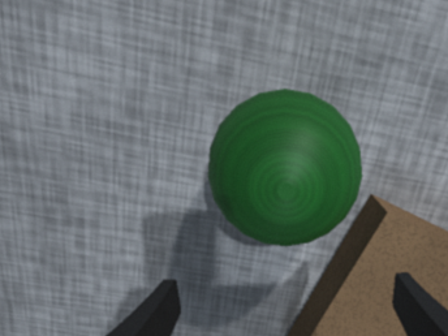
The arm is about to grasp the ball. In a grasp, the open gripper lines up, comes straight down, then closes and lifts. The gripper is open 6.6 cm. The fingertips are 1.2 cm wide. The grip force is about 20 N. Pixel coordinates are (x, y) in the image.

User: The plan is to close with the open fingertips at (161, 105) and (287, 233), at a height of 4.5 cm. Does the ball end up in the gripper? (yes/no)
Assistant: no
